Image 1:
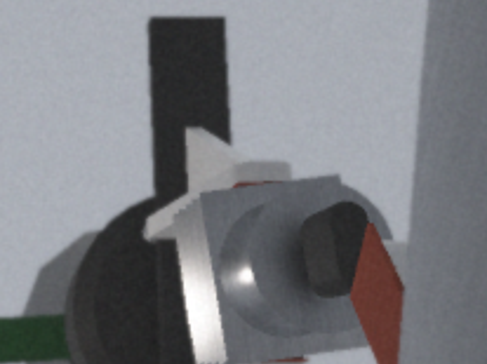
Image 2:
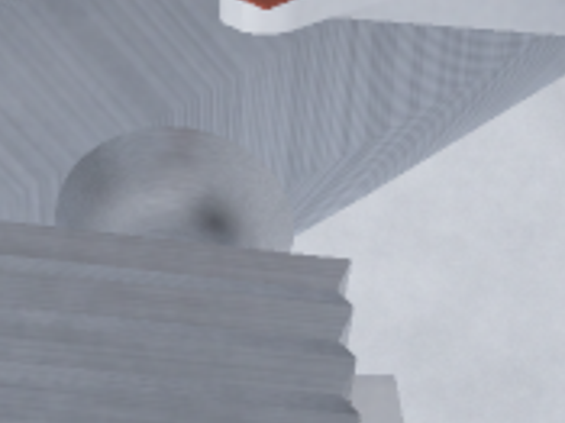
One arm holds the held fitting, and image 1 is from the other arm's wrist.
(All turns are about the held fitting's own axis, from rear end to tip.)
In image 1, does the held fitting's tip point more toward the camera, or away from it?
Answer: toward
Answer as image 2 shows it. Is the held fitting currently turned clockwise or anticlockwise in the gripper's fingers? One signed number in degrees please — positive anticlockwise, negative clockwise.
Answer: -7.1
